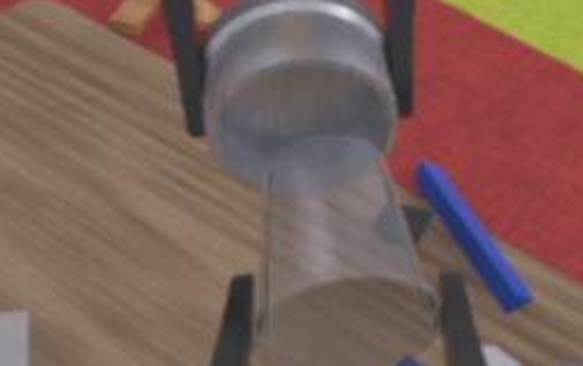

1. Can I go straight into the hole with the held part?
Yes. It's lined up and straight, so push it straight in.
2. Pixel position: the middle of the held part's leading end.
x=325, y=178
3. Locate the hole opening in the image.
x=303, y=134
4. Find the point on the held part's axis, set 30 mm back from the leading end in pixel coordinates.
x=343, y=302
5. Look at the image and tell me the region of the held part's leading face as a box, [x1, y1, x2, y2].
[263, 134, 387, 218]
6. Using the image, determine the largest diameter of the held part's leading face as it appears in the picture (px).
125 px
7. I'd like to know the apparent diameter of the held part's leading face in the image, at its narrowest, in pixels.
83 px
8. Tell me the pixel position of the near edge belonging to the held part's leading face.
x=320, y=134
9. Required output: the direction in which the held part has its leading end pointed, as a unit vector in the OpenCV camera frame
[-0.11, -0.74, 0.67]
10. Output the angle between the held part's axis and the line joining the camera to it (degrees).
48°
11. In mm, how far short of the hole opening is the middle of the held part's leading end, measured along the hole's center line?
10.0 mm
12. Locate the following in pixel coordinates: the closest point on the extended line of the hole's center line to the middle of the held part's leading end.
x=307, y=169
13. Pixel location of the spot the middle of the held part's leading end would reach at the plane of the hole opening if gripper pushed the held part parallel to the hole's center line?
x=320, y=143
